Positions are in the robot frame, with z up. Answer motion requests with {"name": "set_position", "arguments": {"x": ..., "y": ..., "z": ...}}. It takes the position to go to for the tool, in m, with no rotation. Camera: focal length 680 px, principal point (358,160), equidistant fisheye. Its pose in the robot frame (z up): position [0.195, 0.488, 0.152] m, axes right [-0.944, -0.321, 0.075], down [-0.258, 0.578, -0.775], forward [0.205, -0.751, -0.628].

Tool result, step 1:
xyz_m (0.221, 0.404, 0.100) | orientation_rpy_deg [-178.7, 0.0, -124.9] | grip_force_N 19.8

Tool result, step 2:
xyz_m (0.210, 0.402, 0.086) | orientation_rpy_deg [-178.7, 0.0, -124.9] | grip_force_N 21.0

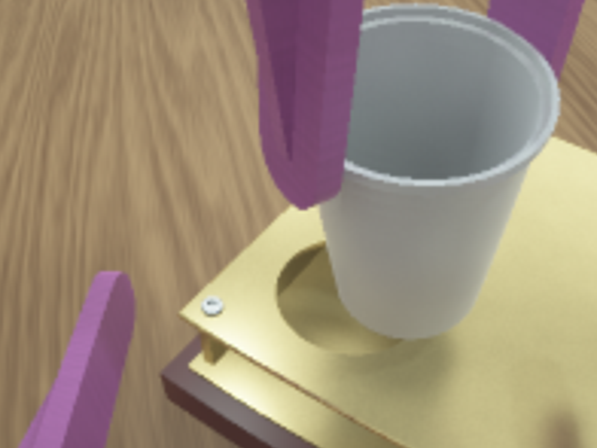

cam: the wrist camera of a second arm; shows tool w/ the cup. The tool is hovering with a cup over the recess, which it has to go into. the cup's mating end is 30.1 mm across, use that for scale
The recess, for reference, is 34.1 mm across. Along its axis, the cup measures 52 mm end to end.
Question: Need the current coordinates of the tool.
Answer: (0.210, 0.402, 0.086)
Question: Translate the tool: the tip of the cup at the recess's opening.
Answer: {"name": "set_position", "arguments": {"x": 0.222, "y": 0.401, "z": 0.074}}
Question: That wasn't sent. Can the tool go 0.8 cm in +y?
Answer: {"name": "set_position", "arguments": {"x": 0.210, "y": 0.410, "z": 0.086}}
